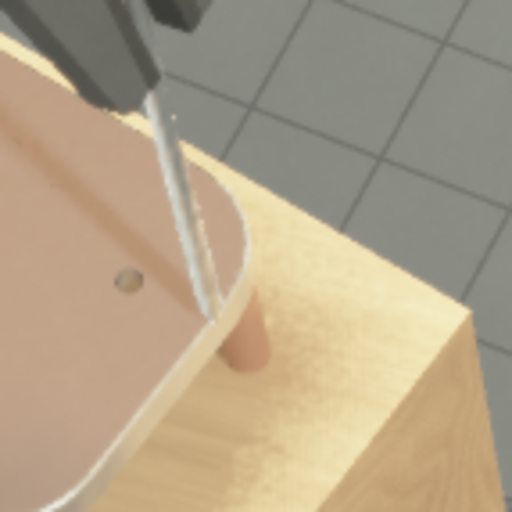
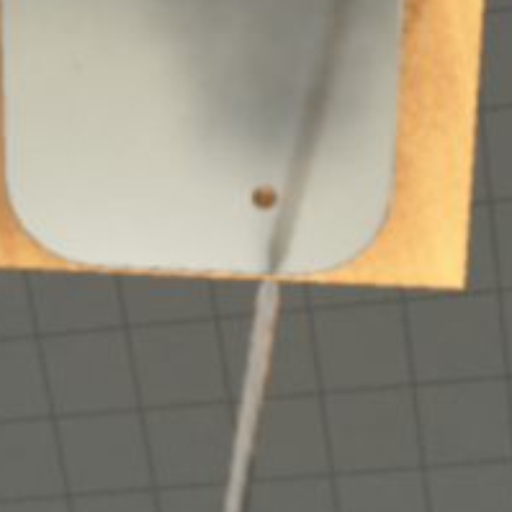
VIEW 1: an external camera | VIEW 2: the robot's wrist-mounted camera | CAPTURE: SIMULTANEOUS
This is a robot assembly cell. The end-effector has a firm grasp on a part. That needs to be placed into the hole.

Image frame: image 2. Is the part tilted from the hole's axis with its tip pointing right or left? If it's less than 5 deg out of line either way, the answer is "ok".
ok
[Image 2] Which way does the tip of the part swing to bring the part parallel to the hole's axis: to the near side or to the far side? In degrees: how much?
far side, 1 deg
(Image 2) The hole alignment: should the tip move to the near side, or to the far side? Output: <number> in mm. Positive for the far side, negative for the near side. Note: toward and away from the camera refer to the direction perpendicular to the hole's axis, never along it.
-10
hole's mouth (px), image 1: [129, 281]
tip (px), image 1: [214, 320]
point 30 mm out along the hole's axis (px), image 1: [90, 137]
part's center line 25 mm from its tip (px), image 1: [186, 210]
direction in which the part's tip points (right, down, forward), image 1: [-0.01, 0.41, 0.91]
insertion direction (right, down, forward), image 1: [0.00, 0.44, 0.90]
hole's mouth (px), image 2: [264, 197]
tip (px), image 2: [271, 278]
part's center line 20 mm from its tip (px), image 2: [259, 353]
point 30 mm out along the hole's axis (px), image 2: [251, 300]
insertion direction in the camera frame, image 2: [0.12, -0.30, 0.95]
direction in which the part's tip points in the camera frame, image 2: [0.15, -0.32, 0.94]
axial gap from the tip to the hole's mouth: 0 mm
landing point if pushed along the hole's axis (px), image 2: [271, 277]
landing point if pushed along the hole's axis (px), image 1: [215, 321]
